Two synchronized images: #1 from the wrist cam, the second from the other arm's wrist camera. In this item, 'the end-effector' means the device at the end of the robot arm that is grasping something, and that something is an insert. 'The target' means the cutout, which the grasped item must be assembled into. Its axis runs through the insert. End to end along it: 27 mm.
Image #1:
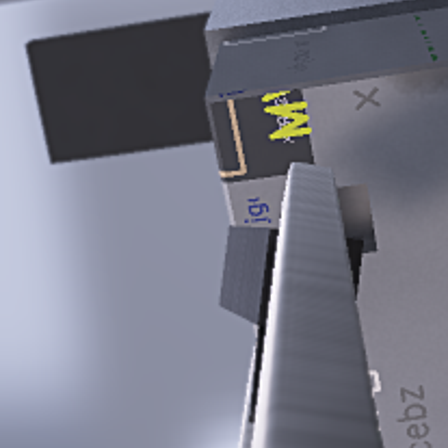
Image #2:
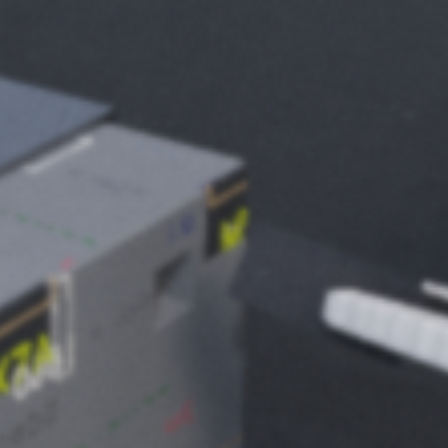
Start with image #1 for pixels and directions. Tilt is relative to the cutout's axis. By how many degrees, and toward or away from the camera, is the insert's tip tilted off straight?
25 degrees, away from the camera.

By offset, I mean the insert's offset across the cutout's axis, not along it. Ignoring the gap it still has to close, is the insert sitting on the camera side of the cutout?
No

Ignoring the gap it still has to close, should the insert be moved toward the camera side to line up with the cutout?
Yes

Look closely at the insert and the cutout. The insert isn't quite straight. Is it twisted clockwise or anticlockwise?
clockwise

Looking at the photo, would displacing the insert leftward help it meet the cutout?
No

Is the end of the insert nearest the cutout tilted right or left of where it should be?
left
